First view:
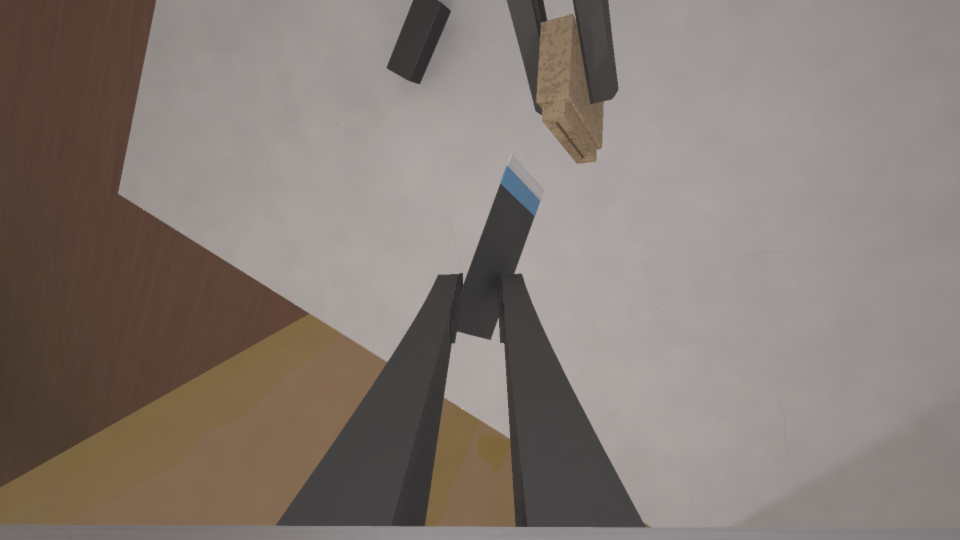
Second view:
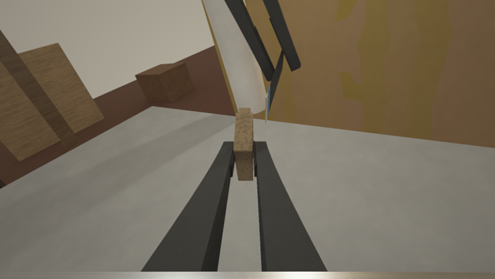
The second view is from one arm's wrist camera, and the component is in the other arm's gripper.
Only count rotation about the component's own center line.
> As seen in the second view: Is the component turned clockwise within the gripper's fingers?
yes
